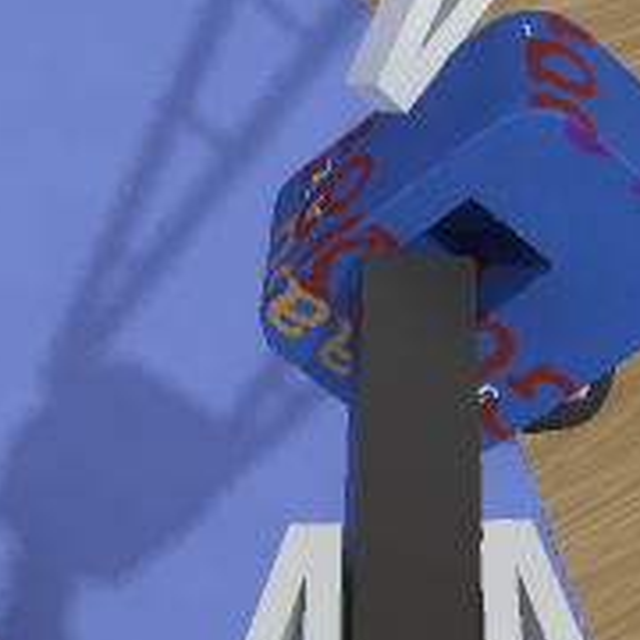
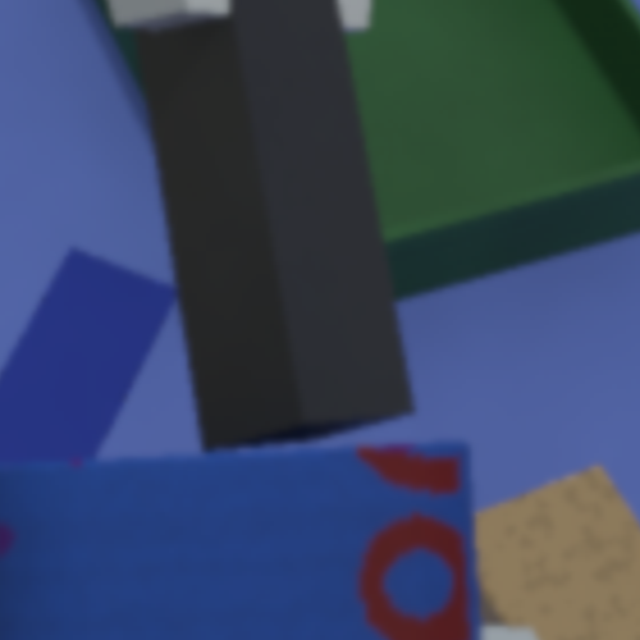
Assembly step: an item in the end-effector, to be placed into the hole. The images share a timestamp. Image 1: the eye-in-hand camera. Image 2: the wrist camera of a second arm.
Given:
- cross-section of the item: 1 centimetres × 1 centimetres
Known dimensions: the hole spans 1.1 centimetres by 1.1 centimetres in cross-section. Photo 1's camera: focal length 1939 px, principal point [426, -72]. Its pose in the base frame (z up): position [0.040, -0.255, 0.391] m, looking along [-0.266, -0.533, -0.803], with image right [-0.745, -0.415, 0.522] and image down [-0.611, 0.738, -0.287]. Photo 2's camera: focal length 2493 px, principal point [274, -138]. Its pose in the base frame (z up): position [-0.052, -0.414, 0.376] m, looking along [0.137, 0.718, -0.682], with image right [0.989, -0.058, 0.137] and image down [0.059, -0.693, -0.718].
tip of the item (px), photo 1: [412, 288]
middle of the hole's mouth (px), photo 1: [468, 265]
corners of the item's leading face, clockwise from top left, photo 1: [364, 247], [475, 257], [458, 328], [351, 319]
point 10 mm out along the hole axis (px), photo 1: [469, 342]
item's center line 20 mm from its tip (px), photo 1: [411, 476]
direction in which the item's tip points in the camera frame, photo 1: [0.00, -0.63, 0.77]
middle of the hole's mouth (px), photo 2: [281, 450]
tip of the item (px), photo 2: [309, 433]
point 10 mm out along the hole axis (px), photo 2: [274, 289]
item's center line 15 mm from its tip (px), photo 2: [269, 206]
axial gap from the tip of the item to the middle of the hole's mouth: 1.0 mm
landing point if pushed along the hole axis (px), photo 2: [309, 449]
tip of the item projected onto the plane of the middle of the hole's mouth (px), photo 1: [412, 280]
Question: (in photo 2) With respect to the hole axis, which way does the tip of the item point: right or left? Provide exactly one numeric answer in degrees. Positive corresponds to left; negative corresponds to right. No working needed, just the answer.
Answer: -7
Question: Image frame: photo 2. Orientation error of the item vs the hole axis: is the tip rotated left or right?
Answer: right
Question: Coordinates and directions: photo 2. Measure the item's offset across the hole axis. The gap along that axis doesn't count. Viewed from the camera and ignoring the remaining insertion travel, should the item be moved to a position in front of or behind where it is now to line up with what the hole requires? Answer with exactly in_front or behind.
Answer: in_front
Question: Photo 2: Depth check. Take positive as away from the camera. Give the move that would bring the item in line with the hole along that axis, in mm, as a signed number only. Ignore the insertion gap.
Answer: -5.1
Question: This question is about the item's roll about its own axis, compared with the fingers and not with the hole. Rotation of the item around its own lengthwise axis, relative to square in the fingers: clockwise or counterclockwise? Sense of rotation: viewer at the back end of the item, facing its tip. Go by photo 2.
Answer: clockwise
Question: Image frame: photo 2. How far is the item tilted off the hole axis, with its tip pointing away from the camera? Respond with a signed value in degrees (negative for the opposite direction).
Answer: -5
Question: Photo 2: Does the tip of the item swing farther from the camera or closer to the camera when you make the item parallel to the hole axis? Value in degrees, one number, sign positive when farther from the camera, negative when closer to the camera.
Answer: 5
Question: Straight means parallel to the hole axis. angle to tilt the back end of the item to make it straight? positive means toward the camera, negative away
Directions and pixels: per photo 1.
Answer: +8°
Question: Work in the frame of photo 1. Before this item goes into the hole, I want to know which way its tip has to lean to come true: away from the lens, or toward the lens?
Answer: Away from the lens
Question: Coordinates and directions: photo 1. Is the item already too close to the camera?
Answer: No
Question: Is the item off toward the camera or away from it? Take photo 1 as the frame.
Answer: away
